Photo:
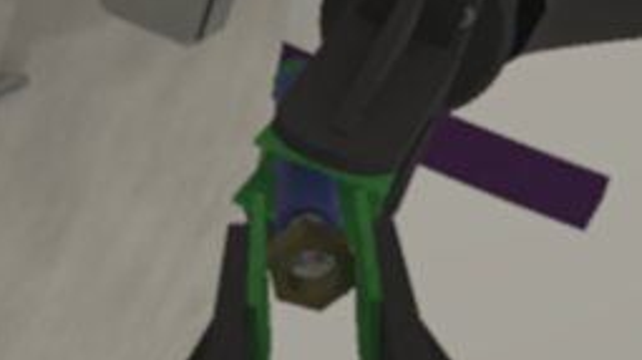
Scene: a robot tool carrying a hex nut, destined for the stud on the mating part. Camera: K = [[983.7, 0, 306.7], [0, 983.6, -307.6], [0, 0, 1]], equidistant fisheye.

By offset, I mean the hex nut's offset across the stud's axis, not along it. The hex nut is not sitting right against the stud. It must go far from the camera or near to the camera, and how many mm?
Far from the camera, by 5.7 mm.
